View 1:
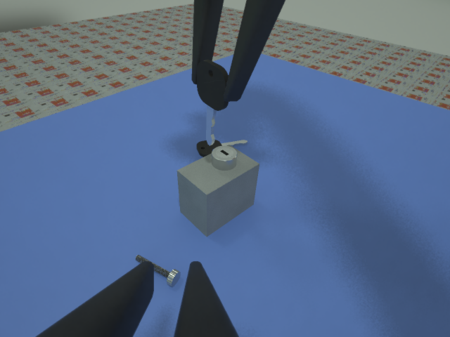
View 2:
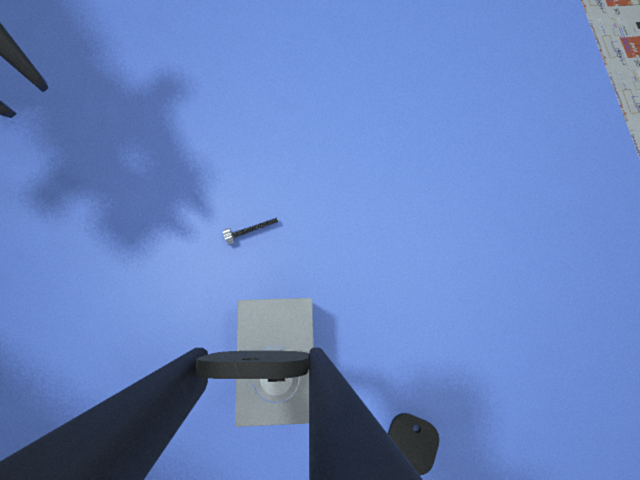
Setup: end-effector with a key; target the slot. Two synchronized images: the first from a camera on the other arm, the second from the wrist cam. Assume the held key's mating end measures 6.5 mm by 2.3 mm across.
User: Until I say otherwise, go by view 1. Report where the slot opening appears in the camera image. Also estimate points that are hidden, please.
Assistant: (224, 152)
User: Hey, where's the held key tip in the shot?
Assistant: (210, 144)
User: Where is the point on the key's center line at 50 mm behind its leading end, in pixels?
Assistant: (213, 69)
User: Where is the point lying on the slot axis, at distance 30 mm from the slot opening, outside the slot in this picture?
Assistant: (226, 114)
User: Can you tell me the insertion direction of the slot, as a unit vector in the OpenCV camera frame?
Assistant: [-0.04, 0.78, 0.63]
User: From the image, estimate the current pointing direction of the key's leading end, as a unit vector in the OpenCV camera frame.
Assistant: [-0.06, 0.76, 0.65]
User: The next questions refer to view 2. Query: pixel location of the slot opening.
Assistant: (276, 378)
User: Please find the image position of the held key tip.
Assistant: (277, 348)
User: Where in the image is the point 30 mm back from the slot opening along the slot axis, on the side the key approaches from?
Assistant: (267, 395)
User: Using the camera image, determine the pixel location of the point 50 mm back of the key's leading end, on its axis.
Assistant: (248, 368)
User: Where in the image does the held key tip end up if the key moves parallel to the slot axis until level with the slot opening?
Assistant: (280, 345)
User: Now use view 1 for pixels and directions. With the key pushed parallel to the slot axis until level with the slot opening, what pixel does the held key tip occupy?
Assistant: (210, 158)
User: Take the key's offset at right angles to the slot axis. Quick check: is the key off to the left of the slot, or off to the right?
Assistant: It's off to the left.
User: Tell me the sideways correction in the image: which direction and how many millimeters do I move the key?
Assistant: Right, 9.8 mm
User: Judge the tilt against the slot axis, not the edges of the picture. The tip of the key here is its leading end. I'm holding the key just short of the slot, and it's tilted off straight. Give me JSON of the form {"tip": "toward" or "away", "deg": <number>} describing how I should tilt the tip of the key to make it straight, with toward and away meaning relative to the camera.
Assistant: {"tip": "toward", "deg": 2}
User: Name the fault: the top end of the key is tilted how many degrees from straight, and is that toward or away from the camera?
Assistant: 2 degrees toward the camera
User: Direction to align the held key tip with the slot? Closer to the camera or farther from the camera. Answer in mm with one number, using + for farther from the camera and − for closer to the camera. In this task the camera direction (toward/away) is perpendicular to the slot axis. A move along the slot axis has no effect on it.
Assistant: +7.0
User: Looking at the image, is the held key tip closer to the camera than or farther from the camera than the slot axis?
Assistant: Closer
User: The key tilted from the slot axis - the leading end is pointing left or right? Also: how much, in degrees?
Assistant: Left, 1°
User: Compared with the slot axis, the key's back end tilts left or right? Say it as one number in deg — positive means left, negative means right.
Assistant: -1
